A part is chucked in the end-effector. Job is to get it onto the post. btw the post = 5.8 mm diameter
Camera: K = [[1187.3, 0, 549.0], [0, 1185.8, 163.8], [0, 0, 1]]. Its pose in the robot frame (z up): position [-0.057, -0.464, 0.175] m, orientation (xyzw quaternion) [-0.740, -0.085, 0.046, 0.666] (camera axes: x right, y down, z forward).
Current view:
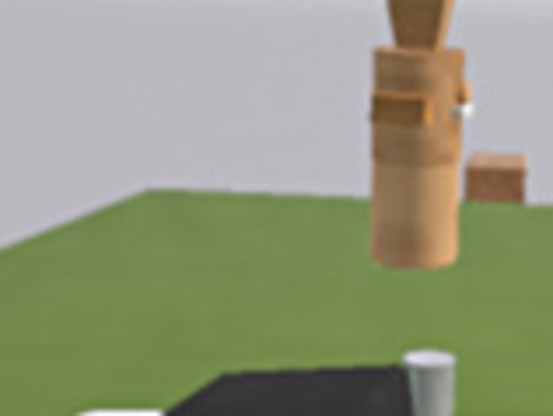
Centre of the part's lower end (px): x=412, y=258
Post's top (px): x=429, y=358
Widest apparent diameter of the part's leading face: 86 px
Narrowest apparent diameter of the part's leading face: 23 px
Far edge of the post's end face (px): x=429, y=351
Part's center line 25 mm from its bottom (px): x=419, y=41
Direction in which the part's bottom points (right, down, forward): [-0.05, 0.98, 0.19]
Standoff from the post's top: 11.8 mm
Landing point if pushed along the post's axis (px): x=409, y=358

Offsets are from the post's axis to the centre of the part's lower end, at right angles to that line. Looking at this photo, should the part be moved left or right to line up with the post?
It should be moved right.

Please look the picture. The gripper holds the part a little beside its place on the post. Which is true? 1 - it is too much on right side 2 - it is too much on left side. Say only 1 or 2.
2

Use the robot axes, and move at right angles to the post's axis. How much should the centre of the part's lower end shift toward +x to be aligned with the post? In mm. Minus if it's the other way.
+2.2

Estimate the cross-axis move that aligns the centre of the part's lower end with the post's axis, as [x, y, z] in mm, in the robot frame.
[2.2, 0.7, 0.0]

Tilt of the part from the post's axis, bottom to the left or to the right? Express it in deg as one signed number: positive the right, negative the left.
0

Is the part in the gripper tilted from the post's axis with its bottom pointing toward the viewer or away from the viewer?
Away

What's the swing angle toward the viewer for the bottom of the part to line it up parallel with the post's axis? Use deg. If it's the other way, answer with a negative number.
+5

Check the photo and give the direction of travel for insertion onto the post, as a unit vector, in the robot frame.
[0.00, 0.00, -1.00]
